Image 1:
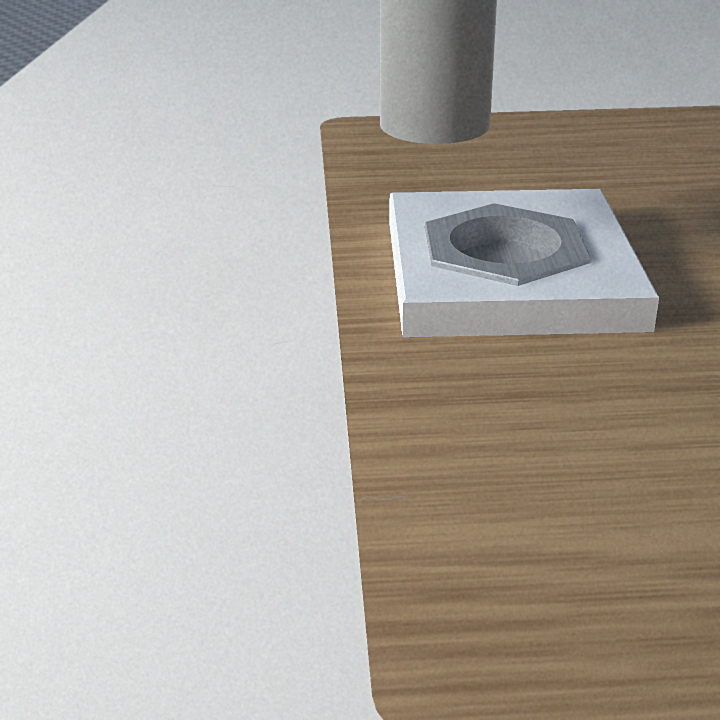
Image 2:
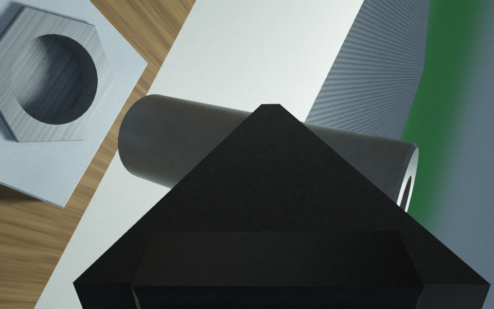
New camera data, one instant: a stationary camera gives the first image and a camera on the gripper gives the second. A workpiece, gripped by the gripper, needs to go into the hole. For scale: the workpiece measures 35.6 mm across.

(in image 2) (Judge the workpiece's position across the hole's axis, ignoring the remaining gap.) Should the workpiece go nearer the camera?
Yes

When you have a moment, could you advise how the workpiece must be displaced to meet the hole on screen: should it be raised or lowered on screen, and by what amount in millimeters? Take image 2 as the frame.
Raised, 13.6 mm

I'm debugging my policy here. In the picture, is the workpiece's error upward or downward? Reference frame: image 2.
Downward
